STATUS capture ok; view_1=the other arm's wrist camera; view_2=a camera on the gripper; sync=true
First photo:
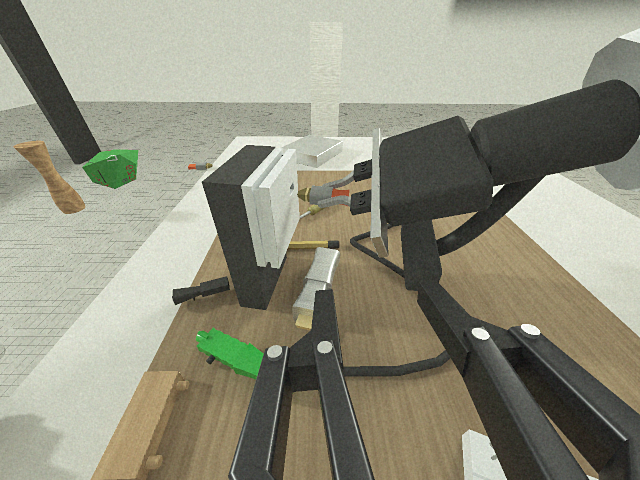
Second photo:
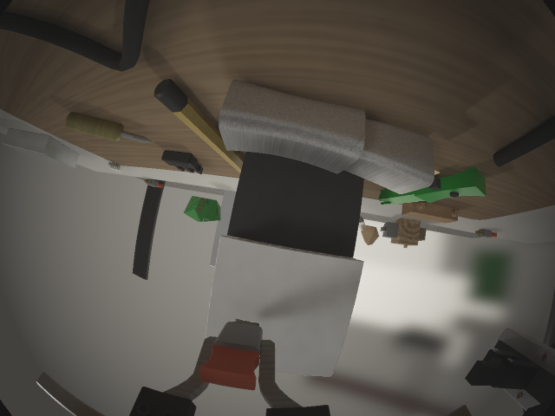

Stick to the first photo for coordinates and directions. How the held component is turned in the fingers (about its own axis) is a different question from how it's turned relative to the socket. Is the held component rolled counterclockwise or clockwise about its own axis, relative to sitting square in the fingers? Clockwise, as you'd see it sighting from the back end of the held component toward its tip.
clockwise
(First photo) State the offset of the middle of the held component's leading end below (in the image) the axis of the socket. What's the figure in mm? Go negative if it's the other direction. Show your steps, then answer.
Tip at [297, 193], socket at [292, 188]
Gap along the axis ≈ 4.6 mm
Pushed straight in, it lands at [292, 193]
Its miss has a component of 4.6 px down in the image
Scale that way ≈ 1.25 px/mm
Offset = 4.6 / 1.25 = 3.7 mm
=> 3.7
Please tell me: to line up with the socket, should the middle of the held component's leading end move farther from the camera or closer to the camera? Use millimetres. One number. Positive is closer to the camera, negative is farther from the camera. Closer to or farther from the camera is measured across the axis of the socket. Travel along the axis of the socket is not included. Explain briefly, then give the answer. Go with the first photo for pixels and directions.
The first photo: tip at [297, 193], socket at [292, 188]
The second photo: tip at [246, 323], socket at [246, 327]
Let g be the gap along the axis, d the offset away from the first photo's camera, and s the offset downward in the first photo
s ≈ 3.7 mm
In the first photo it looks 4.9 mm out along the axis: 0.97 g + 0.24 d = 4.9
In the second photo it looks -0.5 mm across the axis (right is positive): -0.92 d + 0.39 s = -0.5
Solving: g = 4.5 mm, d = 2.1 mm
=> 2.1
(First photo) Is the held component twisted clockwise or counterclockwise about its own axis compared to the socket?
counterclockwise
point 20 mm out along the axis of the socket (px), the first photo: [316, 190]
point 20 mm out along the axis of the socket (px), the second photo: [240, 347]
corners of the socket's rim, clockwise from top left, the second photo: [236, 318], [259, 323], [257, 335], [234, 330]
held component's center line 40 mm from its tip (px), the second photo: [228, 376]
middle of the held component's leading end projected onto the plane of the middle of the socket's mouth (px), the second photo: [248, 320]
